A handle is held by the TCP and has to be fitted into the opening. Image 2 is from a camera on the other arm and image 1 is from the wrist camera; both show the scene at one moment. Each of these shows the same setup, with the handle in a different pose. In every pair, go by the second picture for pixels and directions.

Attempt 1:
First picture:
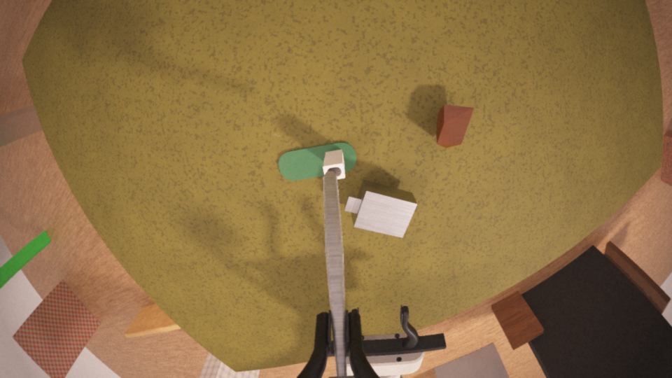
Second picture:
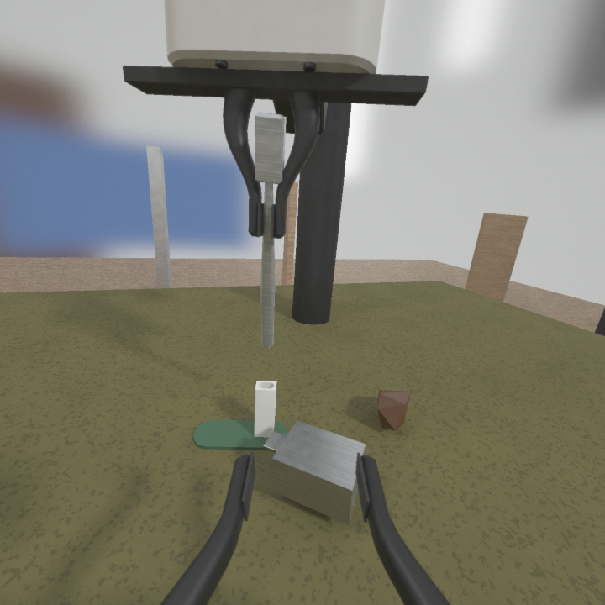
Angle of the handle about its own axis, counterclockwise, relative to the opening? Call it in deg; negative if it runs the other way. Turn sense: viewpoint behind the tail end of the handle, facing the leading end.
-10
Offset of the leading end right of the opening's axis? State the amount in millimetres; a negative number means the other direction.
0
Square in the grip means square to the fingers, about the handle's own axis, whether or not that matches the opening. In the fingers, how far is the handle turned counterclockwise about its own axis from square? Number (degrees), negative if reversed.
-1
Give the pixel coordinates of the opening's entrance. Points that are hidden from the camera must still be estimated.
[266, 385]
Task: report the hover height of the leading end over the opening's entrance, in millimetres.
25

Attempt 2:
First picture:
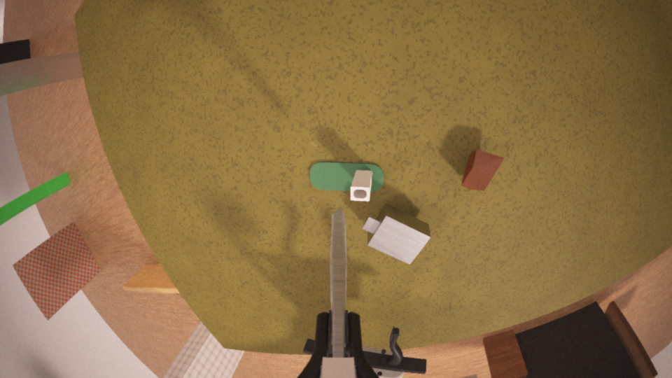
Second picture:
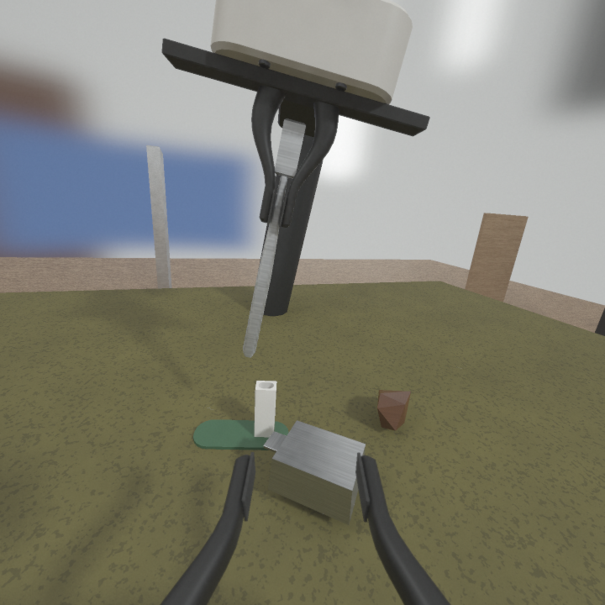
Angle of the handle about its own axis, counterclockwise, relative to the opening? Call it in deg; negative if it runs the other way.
-1
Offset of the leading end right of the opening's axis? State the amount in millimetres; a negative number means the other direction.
-12
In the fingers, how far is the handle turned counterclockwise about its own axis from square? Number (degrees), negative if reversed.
0
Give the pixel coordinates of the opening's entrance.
[266, 385]
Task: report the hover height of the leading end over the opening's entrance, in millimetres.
23

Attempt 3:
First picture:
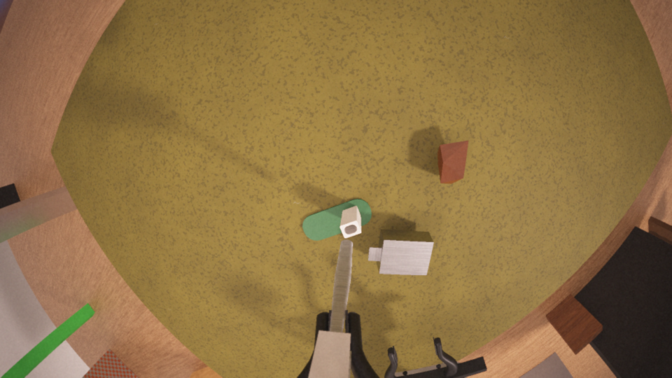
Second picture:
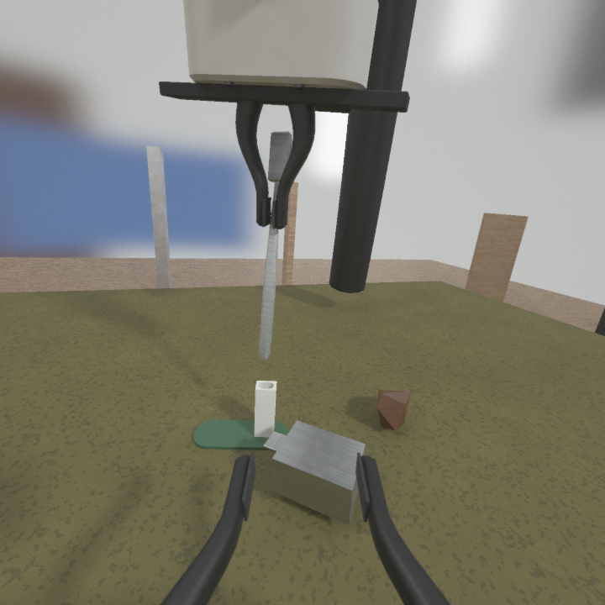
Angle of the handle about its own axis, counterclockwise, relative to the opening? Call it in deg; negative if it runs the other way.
-25
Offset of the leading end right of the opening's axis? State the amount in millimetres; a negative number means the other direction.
-2
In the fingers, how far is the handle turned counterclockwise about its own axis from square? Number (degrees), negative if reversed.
-4
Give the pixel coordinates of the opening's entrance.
[266, 385]
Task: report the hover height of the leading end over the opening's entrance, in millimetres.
20

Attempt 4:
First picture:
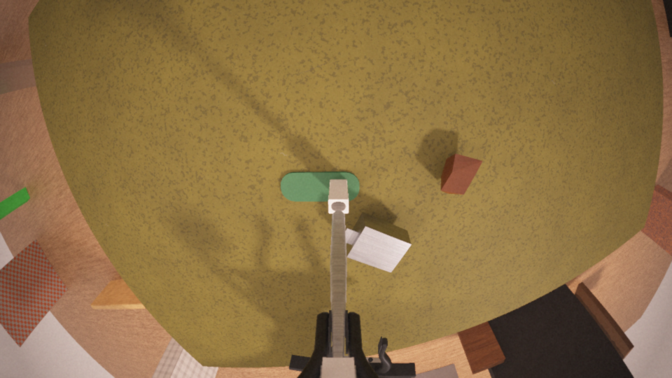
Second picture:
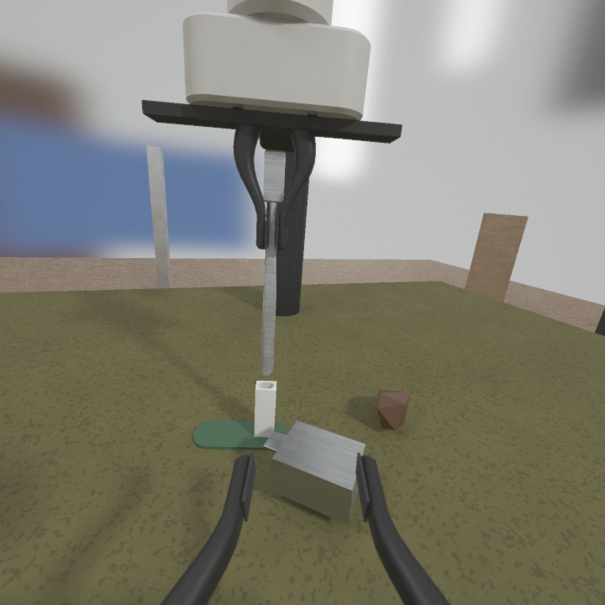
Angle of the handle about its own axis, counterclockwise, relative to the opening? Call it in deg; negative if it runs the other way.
0
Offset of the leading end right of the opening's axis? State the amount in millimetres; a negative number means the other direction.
0
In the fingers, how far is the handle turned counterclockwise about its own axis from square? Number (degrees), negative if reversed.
0
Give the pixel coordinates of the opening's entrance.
[266, 385]
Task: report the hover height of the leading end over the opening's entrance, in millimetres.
9
